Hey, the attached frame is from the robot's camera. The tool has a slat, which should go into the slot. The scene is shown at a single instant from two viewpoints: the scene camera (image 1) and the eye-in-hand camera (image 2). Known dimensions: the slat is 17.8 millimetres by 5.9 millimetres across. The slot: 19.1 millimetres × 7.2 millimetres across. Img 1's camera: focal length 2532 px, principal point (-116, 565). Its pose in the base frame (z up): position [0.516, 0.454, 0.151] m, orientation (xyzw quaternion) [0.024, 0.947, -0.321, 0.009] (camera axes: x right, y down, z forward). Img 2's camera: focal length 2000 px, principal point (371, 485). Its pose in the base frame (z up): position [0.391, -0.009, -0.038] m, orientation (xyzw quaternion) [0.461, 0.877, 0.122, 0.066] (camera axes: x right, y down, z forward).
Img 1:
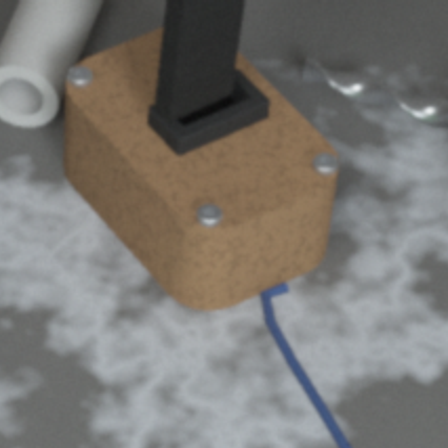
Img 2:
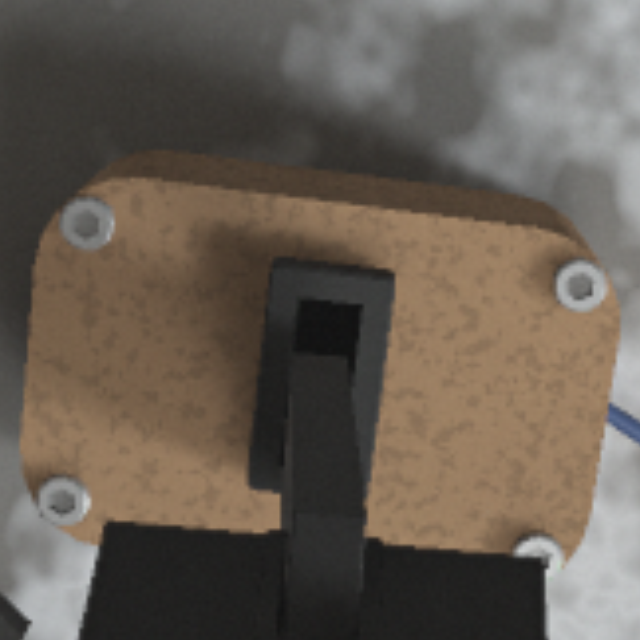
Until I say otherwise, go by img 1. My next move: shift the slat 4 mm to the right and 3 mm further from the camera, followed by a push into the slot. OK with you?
Not yet. Twist the slat 2.1° clockwise, as seen from its rear end. Then make that move, and slide it straight in.
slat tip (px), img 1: (192, 101)
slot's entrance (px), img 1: (209, 103)
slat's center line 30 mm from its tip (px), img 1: (205, 2)
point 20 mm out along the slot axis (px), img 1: (215, 36)
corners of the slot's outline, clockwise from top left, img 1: (166, 108), (234, 79), (252, 97), (183, 126)
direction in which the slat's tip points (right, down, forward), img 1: [0.00, 0.58, 0.81]
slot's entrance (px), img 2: (319, 386)
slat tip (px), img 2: (313, 434)
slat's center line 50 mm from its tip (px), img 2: (319, 578)
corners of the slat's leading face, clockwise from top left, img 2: (292, 352), (347, 356), (333, 514), (280, 510)
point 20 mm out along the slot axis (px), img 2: (314, 431)
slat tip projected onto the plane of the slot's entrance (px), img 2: (314, 428)
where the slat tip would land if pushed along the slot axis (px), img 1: (191, 110)

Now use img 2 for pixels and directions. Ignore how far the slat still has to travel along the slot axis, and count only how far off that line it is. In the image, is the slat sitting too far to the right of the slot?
No

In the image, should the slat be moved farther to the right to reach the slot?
Yes
